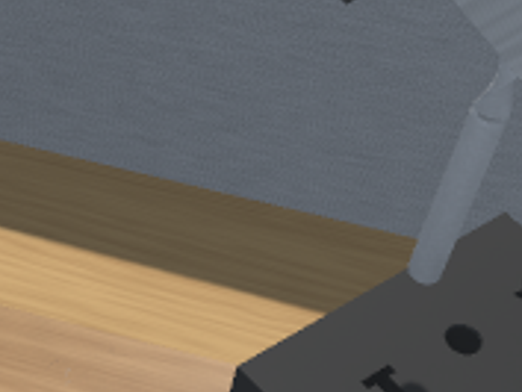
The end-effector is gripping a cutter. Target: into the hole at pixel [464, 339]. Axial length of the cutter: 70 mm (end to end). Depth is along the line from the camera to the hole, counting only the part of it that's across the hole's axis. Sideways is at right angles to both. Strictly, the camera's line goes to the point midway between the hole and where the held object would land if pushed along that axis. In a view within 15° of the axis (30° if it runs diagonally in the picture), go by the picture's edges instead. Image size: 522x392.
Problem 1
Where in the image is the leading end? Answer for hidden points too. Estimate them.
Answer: [423, 272]
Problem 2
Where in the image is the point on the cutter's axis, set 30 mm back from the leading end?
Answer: [487, 119]
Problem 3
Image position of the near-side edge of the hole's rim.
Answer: [459, 351]
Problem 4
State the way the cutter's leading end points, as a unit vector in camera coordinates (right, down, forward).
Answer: [-0.14, 0.52, 0.84]
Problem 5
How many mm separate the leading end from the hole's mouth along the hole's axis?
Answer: 9 mm
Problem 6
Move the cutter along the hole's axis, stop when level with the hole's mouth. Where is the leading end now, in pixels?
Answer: [406, 315]
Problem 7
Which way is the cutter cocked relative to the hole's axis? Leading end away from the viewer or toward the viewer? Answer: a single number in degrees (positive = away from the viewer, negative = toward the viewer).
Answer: 5
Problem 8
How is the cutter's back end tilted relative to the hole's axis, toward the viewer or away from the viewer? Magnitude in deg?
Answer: toward, 5°
